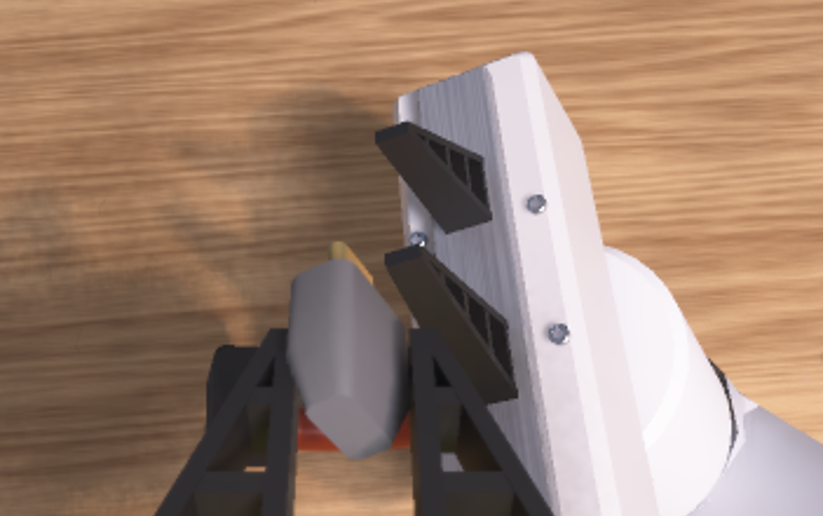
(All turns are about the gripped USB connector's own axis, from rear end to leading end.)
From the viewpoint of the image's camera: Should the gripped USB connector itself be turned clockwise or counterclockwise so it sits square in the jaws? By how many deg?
clockwise, 30°
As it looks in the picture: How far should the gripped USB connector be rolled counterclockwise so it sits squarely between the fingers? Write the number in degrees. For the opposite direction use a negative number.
-30
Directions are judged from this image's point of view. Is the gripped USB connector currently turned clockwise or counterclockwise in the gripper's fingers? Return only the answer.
counterclockwise
